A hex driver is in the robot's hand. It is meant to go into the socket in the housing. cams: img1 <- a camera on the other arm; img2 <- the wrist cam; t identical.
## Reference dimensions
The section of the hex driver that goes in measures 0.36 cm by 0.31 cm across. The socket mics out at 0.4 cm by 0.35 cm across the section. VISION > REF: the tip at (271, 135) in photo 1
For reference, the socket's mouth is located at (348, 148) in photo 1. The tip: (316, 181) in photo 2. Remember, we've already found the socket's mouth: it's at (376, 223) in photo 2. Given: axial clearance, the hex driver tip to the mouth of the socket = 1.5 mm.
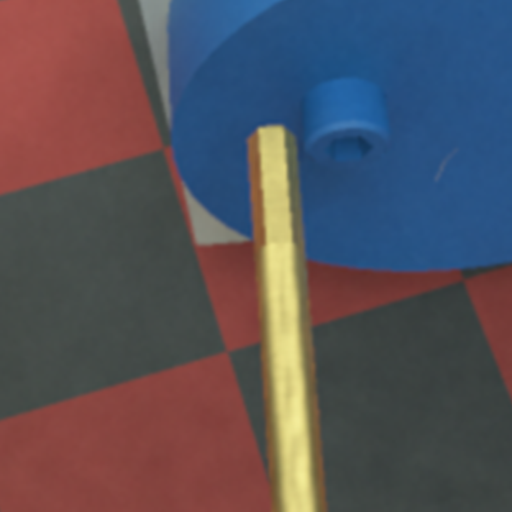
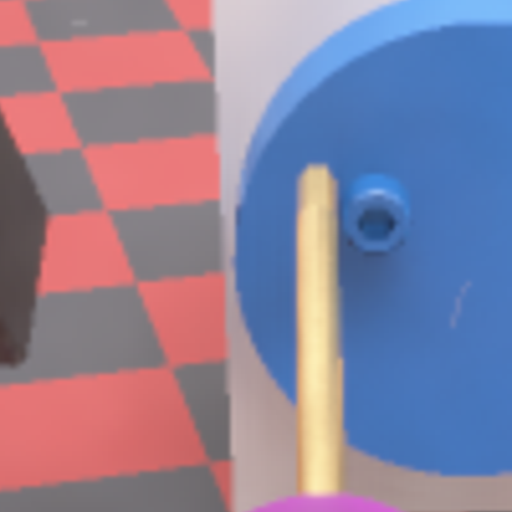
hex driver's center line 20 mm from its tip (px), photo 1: (289, 383)
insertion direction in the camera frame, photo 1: [-0.09, -0.89, 0.46]
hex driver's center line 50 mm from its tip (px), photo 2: (321, 429)
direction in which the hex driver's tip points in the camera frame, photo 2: [-0.02, -0.53, 0.85]
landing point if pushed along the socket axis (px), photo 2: (316, 175)
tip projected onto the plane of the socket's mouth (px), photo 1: (270, 119)
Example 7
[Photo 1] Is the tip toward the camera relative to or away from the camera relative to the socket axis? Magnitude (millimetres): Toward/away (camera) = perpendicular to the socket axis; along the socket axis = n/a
toward, 5.2 mm
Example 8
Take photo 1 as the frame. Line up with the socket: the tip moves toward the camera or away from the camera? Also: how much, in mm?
away, 5.2 mm
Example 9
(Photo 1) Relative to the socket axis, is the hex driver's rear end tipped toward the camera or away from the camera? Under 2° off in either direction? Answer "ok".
ok
